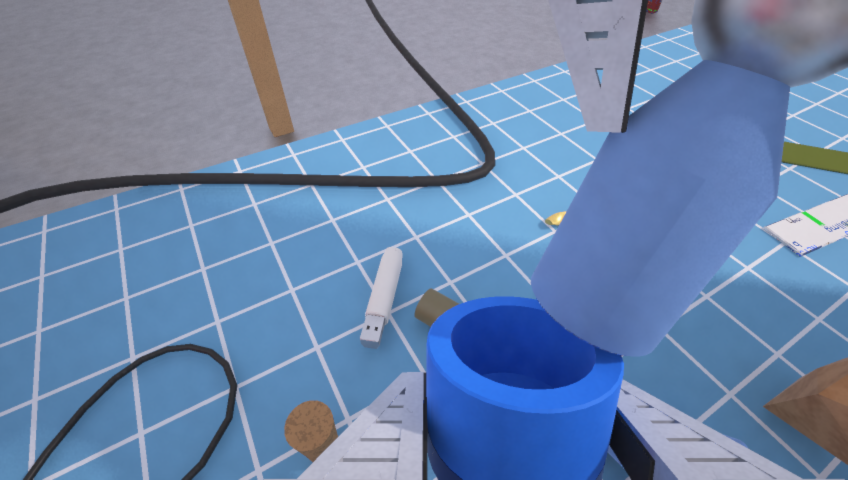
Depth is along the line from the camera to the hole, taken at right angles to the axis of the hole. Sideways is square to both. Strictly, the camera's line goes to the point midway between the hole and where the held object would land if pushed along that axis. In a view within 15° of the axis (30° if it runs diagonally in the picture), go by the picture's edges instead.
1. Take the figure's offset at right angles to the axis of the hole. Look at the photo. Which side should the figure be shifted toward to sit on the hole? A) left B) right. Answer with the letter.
A
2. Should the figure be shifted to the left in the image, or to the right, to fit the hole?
It should be shifted to the left.
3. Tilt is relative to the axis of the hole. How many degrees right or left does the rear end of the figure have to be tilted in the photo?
20° left.
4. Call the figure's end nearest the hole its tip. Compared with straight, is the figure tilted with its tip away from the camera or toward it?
It's tilted with its tip away from the camera.
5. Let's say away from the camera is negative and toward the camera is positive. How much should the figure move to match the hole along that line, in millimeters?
+8.4 mm
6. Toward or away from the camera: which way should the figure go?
Toward the camera
